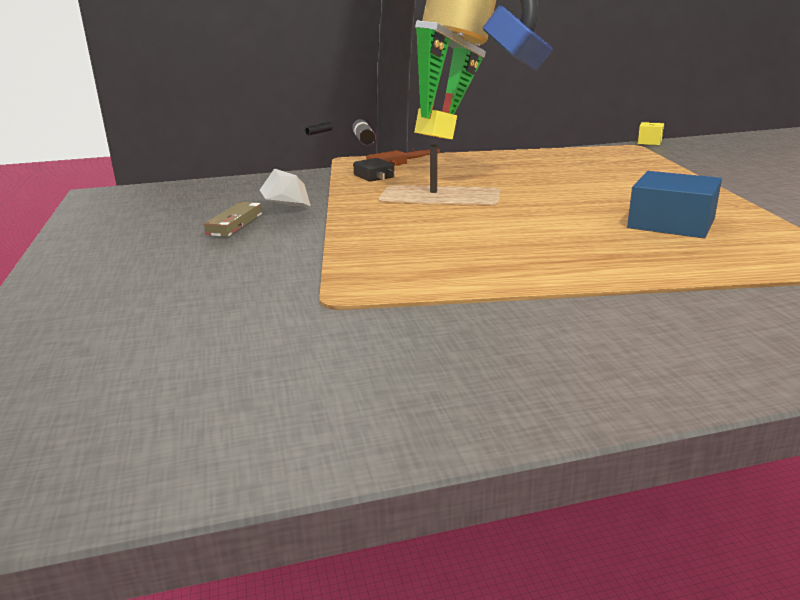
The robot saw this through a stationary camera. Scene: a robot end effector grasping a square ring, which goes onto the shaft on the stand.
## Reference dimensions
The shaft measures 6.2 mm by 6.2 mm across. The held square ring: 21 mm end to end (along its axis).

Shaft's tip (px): (433, 145)
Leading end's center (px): (433, 135)
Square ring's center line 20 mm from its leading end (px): (437, 113)
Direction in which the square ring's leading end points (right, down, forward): [-0.18, 0.96, 0.22]
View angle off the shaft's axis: 78 degrees
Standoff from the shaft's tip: 8 mm
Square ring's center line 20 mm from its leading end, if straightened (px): (433, 113)
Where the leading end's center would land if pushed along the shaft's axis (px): (433, 145)
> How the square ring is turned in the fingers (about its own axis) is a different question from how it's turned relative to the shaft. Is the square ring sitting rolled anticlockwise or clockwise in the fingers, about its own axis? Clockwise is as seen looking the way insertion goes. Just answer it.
Clockwise
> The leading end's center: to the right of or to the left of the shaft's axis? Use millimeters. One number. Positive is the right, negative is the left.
0
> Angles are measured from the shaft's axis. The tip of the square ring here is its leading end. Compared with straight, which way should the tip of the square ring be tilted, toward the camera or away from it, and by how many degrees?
Away from the camera, 12°
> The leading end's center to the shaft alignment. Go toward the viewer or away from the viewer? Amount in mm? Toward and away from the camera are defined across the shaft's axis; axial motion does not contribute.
Can't tell exactly from this view: probably between 12 mm toward and 6 mm away. A closer look or another angle would help.
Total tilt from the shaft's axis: 17 degrees
